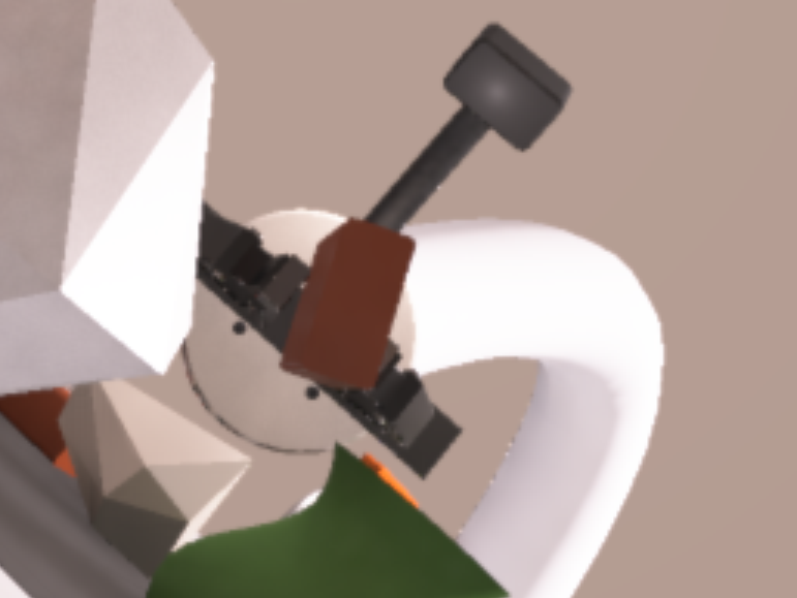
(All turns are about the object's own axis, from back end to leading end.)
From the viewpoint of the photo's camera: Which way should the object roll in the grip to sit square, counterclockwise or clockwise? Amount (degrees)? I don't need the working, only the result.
clockwise, 23°
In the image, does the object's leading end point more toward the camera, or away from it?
toward
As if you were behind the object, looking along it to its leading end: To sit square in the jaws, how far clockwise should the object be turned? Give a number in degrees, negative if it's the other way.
-23
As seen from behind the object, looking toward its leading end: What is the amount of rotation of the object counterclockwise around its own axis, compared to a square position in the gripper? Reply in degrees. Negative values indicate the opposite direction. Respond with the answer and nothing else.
-23
